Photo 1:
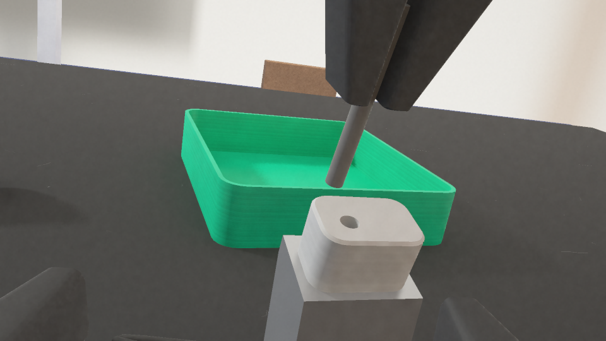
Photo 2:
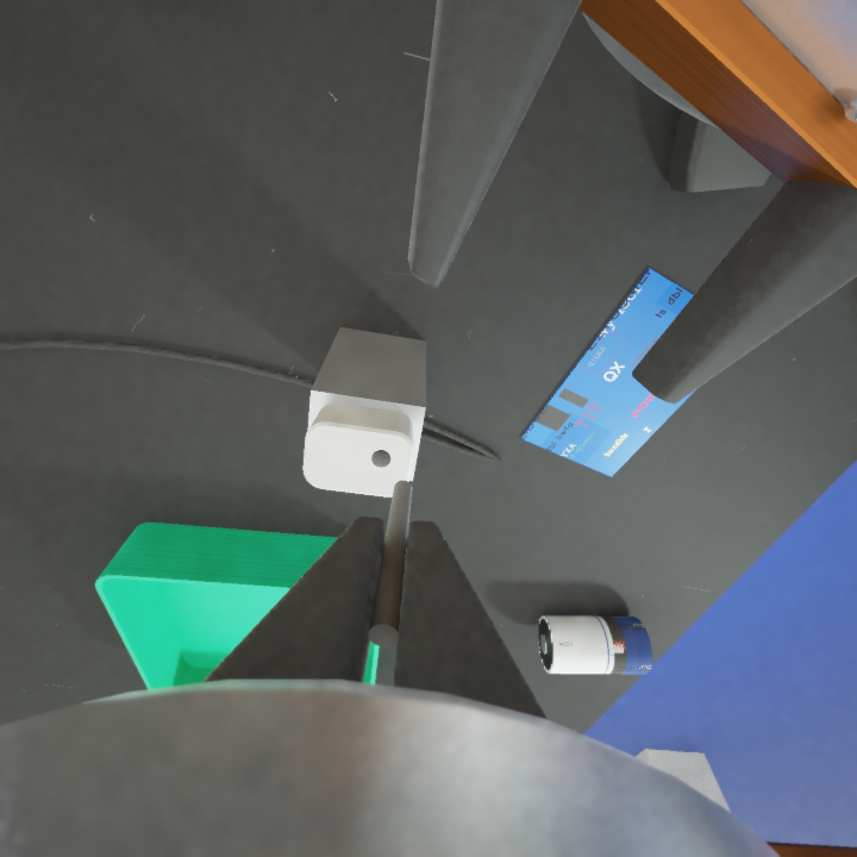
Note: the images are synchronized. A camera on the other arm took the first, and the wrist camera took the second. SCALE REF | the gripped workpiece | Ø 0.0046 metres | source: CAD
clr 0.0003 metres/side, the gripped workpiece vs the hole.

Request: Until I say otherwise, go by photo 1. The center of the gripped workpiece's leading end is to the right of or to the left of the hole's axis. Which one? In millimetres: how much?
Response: Left, 7 mm
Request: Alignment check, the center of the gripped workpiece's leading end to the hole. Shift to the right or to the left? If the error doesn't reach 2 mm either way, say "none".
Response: Right
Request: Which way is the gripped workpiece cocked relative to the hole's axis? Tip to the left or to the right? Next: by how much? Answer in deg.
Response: Left, 2°
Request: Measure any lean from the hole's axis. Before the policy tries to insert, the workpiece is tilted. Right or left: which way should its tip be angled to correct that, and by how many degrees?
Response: Right, 2 degrees
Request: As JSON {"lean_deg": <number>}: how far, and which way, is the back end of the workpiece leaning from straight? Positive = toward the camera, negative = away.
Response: {"lean_deg": -2}
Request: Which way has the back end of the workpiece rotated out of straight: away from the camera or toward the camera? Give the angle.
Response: Away from the camera, 2°
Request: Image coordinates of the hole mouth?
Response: [349, 221]
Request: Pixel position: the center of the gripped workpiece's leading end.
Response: [333, 182]
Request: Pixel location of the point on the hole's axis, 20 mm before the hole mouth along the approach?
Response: [372, 156]
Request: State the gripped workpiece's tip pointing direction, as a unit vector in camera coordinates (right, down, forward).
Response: [-0.27, 0.84, 0.48]
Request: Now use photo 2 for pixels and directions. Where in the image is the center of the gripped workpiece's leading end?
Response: [403, 488]
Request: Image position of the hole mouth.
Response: [381, 458]
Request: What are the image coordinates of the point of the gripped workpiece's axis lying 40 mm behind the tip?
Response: [386, 608]
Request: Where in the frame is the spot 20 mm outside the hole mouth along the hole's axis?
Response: [375, 496]
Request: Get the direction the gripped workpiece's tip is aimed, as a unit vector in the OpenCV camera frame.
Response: [0.01, -0.36, 0.93]
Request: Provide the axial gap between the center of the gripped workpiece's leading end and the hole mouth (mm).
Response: 10 mm
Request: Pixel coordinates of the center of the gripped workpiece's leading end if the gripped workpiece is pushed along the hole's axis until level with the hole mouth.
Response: [403, 469]
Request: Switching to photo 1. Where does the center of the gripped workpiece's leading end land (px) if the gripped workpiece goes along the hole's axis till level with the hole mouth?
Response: [323, 215]
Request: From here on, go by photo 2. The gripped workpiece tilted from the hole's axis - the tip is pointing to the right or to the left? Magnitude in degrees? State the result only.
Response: Right, 3°
